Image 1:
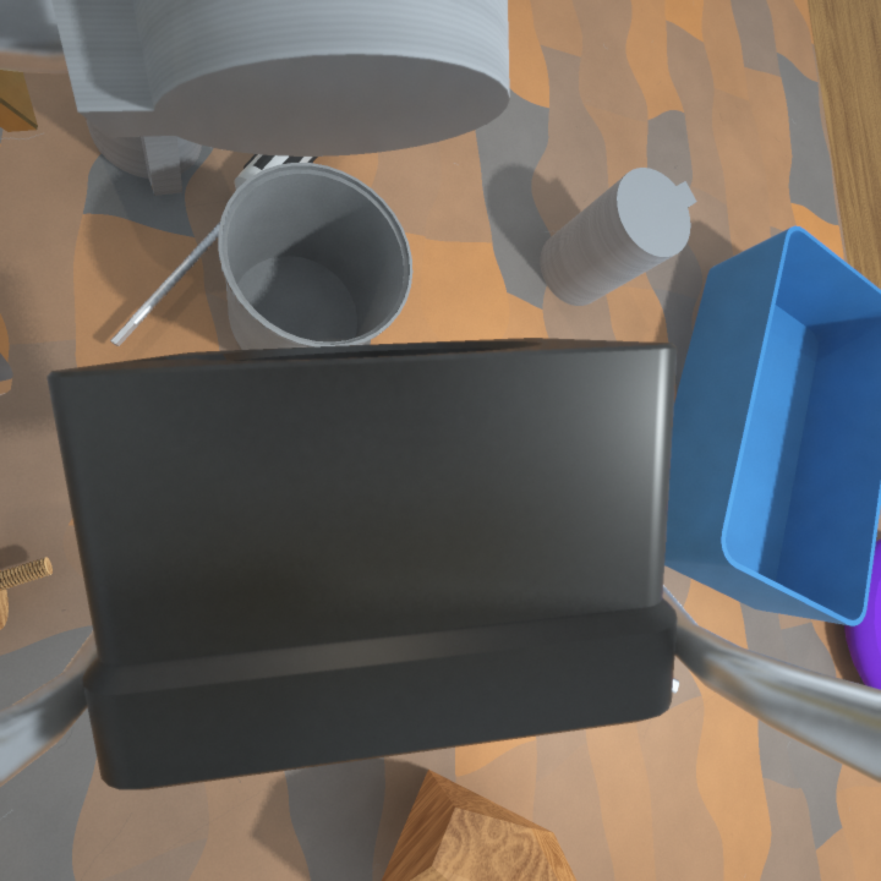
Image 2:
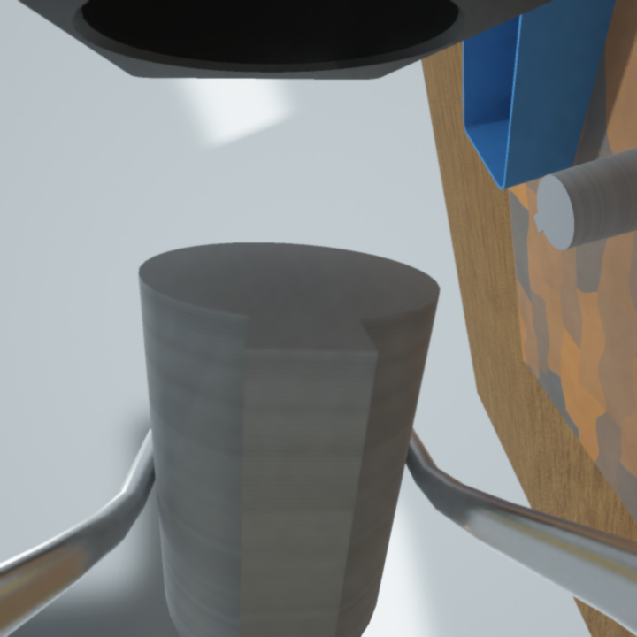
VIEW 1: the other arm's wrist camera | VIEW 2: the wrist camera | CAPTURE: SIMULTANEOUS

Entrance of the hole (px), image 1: (374, 348)
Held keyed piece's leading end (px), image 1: (338, 120)
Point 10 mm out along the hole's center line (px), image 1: (369, 267)
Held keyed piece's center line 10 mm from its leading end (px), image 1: (327, 19)
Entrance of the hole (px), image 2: (276, 42)
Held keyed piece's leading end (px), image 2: (292, 268)
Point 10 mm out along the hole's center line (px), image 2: (279, 136)
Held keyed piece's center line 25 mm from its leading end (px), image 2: (283, 417)
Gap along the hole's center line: 26.9 mm
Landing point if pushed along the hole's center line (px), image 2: (285, 37)
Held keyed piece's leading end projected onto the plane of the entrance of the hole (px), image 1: (353, 349)
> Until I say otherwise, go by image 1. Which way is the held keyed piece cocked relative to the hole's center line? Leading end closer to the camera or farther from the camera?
Farther
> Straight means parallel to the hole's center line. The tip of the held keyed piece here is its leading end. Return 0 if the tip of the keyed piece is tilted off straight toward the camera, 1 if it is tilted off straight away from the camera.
1
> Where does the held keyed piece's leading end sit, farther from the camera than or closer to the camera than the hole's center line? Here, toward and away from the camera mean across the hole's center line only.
Farther
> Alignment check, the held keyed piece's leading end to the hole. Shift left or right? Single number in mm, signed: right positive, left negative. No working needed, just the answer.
2.6
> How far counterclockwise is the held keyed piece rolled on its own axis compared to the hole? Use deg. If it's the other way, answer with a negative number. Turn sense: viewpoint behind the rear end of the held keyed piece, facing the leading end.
4.6
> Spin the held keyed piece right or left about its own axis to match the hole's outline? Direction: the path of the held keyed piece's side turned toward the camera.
Left
